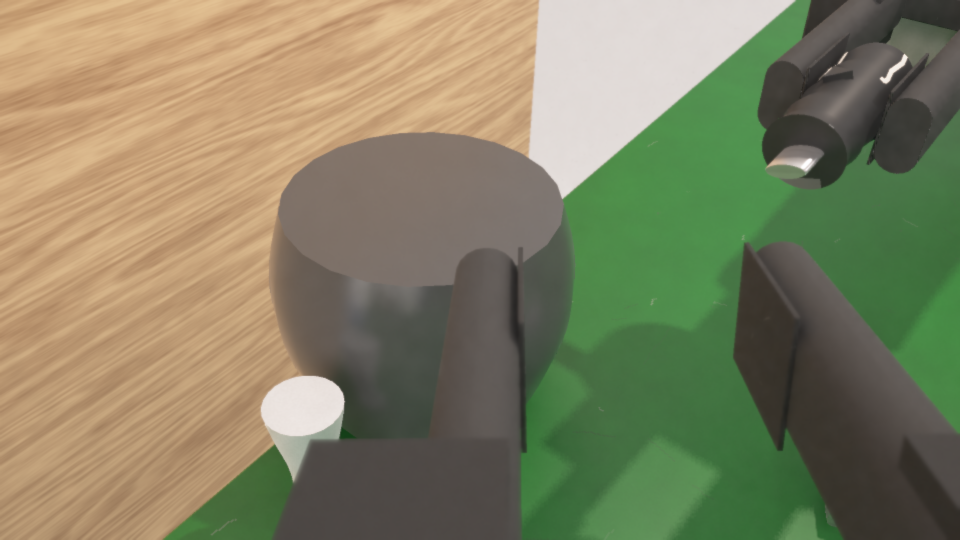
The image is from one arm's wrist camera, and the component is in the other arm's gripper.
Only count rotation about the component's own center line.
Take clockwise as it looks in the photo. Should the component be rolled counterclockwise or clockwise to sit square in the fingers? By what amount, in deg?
20° clockwise
